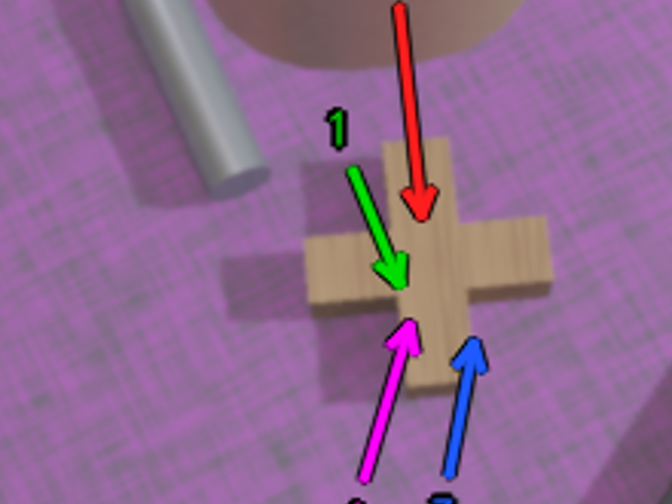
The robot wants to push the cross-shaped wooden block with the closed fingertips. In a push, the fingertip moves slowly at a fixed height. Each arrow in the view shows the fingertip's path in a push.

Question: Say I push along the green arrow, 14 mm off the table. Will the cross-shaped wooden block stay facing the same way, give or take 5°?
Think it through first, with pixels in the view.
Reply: The push goes from (352, 170) to (399, 283).
In the view, it goes mostly down.
The center of mass is at (427, 268). Projected to the push's height, it's at (428, 264).
The push's line passes left of the center of mass.
Pushing down, left of the center of mass, turns it counterclockwise.
Answer: No.
